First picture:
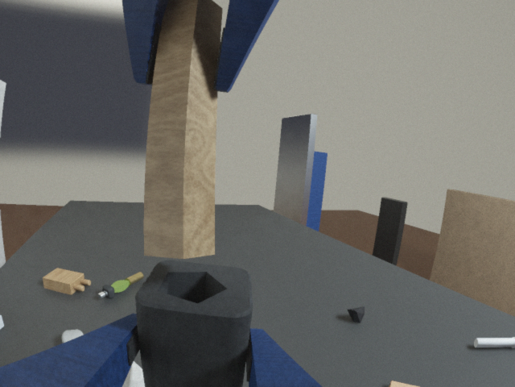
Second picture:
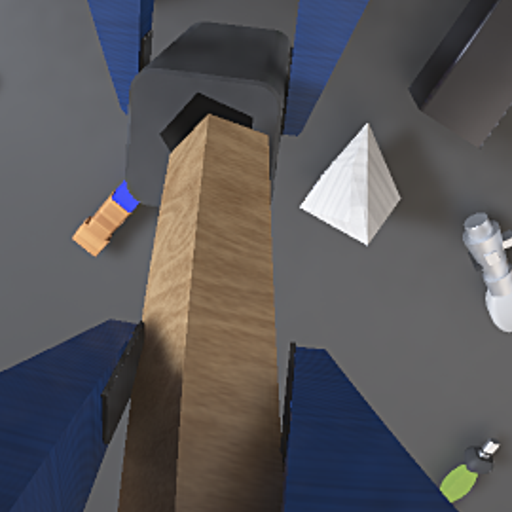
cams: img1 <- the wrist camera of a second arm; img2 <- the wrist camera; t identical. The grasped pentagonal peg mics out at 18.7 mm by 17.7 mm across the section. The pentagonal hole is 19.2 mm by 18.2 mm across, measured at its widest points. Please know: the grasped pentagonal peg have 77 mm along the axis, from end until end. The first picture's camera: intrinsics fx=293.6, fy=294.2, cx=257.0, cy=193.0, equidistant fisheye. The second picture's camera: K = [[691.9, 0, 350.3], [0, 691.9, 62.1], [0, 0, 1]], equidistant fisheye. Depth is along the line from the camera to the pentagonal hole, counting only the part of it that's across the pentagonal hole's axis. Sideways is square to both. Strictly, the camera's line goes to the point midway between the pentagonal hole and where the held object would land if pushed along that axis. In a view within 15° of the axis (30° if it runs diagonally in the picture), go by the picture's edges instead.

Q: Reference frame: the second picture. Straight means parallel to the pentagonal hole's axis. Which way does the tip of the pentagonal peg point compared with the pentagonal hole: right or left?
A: Left
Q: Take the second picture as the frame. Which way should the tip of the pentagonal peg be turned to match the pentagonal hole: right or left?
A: Right
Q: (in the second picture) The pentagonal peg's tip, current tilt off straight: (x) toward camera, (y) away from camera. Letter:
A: x
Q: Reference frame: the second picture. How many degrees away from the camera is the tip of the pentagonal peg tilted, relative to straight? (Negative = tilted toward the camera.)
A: -12°
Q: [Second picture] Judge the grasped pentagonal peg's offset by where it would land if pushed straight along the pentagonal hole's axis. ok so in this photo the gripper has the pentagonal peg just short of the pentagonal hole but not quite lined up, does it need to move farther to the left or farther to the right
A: farther to the left
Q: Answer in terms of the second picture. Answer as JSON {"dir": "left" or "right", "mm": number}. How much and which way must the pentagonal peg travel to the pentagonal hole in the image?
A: {"dir": "left", "mm": 4}
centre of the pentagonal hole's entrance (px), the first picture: (191, 284)
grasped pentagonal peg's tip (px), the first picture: (178, 253)
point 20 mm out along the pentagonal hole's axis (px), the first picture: (194, 215)
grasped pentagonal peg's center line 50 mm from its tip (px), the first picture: (185, 77)
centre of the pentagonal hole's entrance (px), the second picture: (209, 140)
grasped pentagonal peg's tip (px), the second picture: (222, 158)
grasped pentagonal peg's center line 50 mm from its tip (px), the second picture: (211, 376)
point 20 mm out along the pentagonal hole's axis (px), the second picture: (192, 177)
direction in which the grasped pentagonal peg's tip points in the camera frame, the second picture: [-0.12, -0.44, 0.89]
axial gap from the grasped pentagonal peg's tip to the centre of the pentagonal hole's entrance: 9 mm
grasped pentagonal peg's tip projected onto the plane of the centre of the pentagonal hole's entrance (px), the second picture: (228, 143)
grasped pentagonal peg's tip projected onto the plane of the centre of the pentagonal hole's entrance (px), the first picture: (178, 283)
